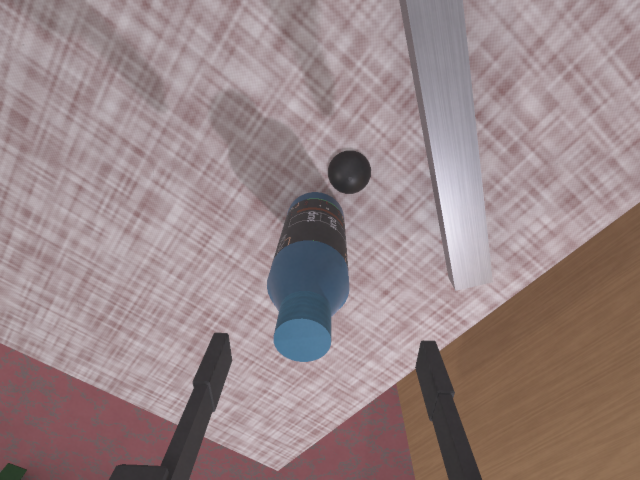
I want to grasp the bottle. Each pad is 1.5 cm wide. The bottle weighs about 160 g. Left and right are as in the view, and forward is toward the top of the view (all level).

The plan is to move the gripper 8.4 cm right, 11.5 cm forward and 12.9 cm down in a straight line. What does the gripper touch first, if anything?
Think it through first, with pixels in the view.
Path of the gripper's tip: [323, 350] to [463, 62]
Height above the table: 15.3 cm to 2.4 cm
Nothing is in the way.
Answer: Nothing
